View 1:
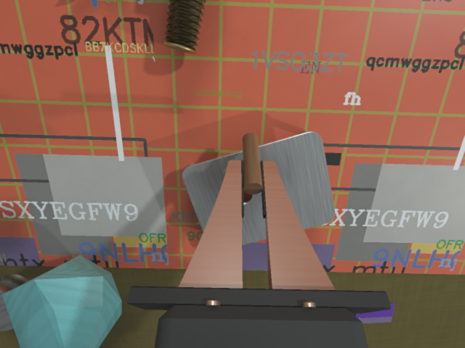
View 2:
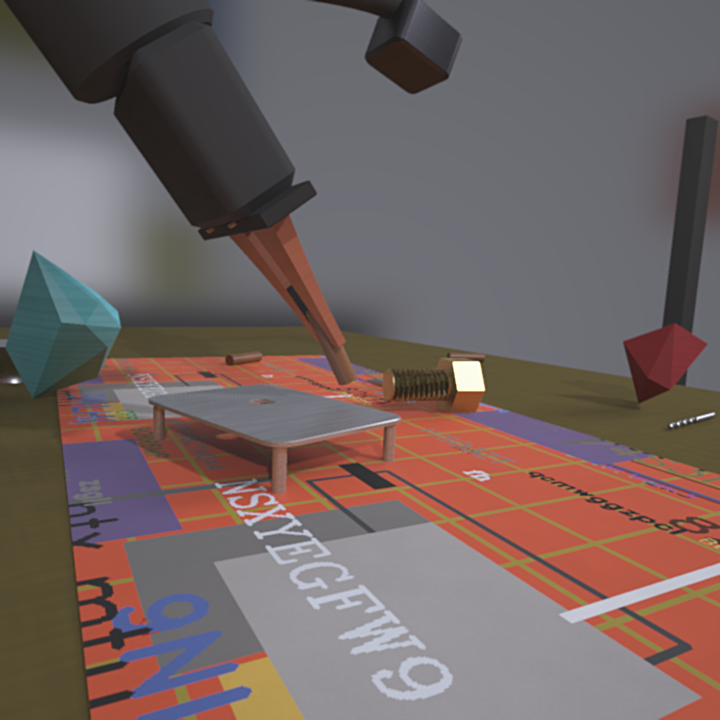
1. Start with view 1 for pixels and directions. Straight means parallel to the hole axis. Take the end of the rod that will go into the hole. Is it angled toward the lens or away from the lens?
Toward the lens
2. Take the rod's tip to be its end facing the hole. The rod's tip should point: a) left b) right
a
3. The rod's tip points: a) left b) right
b
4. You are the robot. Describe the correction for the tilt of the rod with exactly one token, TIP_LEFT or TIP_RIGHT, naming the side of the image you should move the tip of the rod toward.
TIP_LEFT
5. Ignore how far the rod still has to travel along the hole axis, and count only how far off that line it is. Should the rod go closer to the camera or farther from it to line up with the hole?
Farther
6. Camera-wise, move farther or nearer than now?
Farther
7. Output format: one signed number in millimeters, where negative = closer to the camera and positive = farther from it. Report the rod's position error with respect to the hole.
-41
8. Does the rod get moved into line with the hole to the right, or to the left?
left
